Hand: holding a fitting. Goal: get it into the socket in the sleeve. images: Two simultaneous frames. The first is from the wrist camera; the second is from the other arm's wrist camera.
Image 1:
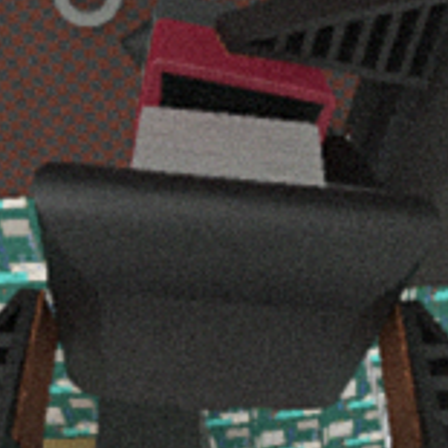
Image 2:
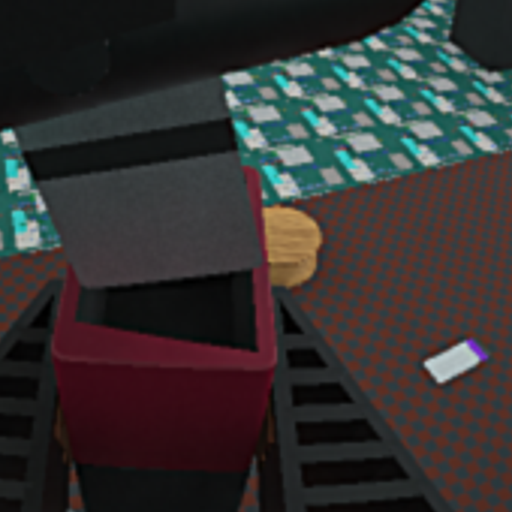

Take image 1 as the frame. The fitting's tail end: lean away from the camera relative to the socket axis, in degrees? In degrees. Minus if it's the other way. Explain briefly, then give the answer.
Leading end at (224, 152)
30 mm back along its center line: (220, 271)
If it were straight, that would be at (236, 240)
The difference has a component of 32.0 px away from the camera
At about 4.47 px/mm, that's 32.0 / 4.47 = 7.2 mm
Its tail end leans asin(7.2 / 30) = 14° that way, so its leading end points toward the camera
Answer: 14
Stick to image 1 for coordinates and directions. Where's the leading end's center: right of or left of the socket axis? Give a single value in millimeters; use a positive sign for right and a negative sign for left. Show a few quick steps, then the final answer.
Leading end at (224, 152), socket at (232, 135)
Gap along the axis ≈ 6.3 mm
Pushed straight in, it lands at (222, 138)
Its miss has a component of 10.4 px left
Scale that way ≈ 4.62 px/mm
Offset = 10.4 / 4.62 = 2.3 mm
Answer: -2.3
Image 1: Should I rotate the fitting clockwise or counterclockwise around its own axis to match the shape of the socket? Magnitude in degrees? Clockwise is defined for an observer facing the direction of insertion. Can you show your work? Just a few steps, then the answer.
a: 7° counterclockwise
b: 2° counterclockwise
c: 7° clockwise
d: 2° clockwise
Across its leading end, its midline runs from (147, 144) to (300, 160)
Matched to the socket, that would run from (148, 137) to (297, 166)
So it's rolled about 7° counterclockwise
Answer: c
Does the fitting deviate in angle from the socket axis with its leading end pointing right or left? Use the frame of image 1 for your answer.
Right
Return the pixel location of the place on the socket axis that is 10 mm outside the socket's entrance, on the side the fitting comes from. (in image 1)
(236, 158)
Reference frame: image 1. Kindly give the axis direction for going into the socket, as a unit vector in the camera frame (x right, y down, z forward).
[-0.13, -0.48, 0.87]
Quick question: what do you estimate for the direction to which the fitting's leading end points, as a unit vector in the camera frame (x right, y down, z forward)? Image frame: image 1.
[-0.03, -0.69, 0.72]
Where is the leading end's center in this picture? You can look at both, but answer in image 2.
(163, 204)
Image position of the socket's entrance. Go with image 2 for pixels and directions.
(169, 247)
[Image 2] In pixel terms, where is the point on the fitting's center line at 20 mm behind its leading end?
(123, 77)
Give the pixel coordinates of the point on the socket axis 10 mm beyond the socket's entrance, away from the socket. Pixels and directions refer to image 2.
(171, 193)
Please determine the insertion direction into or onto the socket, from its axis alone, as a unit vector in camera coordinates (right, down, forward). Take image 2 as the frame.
[-0.06, 0.83, 0.55]
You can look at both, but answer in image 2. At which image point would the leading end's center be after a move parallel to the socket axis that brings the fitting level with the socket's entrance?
(162, 237)
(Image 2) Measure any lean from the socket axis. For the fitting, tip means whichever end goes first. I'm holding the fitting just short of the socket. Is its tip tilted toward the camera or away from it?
Toward the camera.
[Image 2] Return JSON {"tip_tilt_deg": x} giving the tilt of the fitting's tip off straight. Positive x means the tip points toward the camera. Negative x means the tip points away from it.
{"tip_tilt_deg": 2}
